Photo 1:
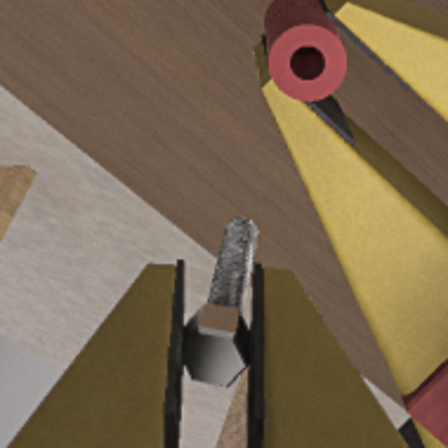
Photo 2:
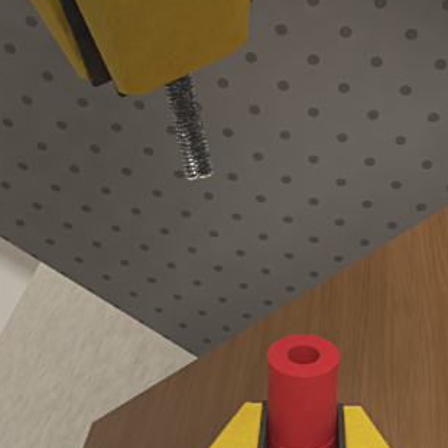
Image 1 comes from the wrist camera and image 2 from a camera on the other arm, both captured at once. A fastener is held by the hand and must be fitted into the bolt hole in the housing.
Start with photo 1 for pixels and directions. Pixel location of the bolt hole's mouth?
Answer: [307, 63]
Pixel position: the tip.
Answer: [242, 231]
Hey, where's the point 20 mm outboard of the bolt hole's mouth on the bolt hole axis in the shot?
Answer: [318, 108]
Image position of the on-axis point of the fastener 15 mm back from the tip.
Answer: [223, 314]
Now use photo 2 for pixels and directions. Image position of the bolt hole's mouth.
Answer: [303, 354]
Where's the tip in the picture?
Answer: [200, 175]
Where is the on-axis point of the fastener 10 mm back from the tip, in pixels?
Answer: [183, 106]
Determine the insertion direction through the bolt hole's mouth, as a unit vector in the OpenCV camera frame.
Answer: [-0.02, 0.95, 0.31]
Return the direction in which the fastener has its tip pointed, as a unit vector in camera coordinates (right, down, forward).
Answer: [0.17, 0.94, 0.30]
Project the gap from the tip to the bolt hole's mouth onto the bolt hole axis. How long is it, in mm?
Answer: 29.6 mm
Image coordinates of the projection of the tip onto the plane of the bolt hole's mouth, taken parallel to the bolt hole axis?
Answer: [206, 356]
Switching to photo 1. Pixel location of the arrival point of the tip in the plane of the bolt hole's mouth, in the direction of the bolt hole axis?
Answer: [241, 141]
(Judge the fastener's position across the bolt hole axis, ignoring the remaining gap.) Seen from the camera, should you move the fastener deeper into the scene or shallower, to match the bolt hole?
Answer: Shallower
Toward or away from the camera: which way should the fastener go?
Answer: Toward the camera
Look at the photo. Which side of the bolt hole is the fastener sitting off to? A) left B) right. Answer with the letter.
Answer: A
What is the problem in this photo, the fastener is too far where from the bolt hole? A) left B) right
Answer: A
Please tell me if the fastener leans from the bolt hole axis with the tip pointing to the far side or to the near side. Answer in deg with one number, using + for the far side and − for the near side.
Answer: -7.0
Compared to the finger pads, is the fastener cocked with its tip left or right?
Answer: right
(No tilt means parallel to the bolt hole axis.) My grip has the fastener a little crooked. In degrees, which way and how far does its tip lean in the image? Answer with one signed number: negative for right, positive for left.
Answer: -8.7°
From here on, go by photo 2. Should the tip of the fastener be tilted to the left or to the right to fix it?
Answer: The tip should be tilted to the left.
